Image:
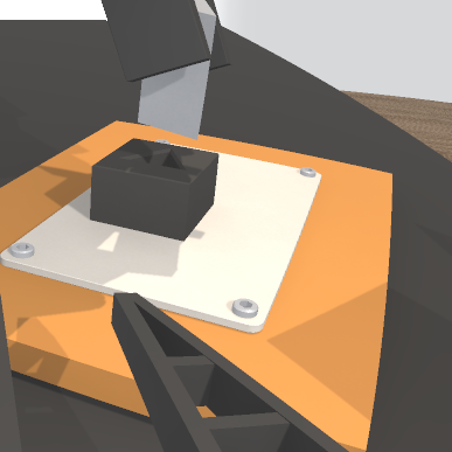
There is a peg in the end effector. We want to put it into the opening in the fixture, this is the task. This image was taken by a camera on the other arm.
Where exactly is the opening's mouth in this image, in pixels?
(158, 158)
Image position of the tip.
(173, 122)
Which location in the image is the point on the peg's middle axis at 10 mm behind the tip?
(177, 93)
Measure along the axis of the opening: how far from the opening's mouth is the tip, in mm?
13 mm
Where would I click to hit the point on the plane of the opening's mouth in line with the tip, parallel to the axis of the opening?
(170, 166)
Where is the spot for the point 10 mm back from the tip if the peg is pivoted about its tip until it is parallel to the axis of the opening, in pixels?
(175, 89)
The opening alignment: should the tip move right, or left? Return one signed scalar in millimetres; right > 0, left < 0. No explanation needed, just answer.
-4
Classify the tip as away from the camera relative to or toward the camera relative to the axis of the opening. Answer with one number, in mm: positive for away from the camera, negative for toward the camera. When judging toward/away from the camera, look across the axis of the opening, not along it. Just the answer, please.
-7
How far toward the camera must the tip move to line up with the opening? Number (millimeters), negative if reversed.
-7
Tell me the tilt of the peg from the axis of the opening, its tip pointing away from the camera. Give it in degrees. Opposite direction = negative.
16
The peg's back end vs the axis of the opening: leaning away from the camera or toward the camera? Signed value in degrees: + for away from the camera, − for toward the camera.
-16
